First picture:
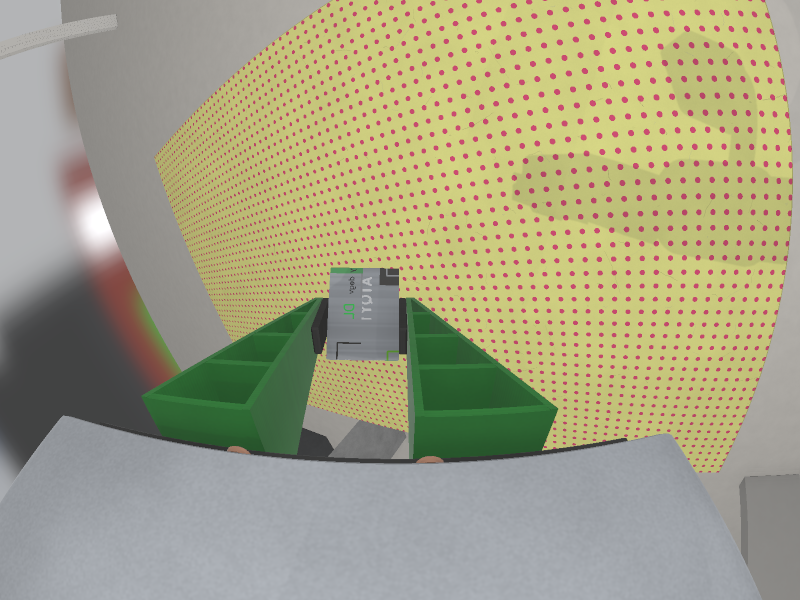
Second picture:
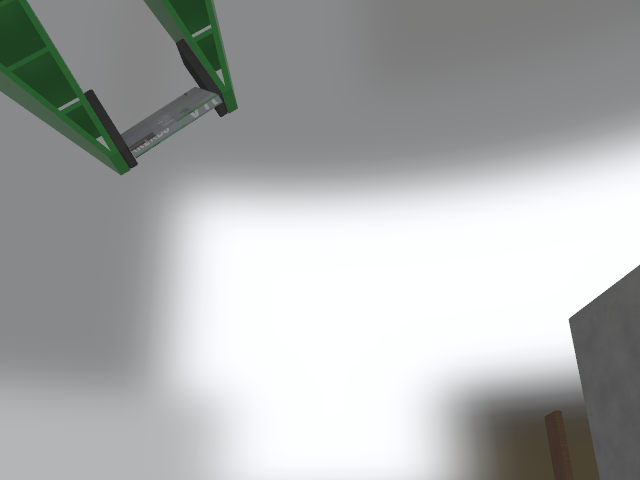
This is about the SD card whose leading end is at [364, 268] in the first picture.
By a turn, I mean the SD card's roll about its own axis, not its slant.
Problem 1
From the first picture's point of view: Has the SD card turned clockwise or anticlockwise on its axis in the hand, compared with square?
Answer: clockwise
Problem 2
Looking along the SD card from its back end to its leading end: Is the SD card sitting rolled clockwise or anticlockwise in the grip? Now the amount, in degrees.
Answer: clockwise, 3°
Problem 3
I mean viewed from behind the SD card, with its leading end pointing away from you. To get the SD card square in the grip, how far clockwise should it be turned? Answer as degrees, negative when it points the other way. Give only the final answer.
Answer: -3
